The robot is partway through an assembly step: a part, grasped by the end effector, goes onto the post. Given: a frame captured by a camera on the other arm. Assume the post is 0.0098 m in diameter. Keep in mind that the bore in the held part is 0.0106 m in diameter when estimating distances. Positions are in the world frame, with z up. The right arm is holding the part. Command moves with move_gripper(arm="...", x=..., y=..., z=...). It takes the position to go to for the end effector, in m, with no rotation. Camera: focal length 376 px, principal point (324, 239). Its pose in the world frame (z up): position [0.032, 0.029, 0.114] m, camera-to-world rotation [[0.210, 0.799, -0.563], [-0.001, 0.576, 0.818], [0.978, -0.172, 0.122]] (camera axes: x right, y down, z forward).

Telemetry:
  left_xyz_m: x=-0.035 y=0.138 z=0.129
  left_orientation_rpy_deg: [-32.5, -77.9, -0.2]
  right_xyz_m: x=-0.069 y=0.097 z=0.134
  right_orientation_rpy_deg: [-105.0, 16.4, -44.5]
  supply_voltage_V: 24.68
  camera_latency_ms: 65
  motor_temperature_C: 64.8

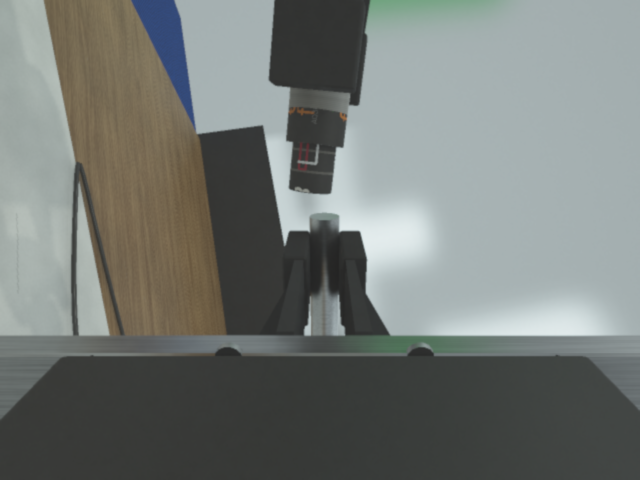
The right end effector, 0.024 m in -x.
move_gripper(arm="right", x=-0.093, y=0.097, z=0.134)
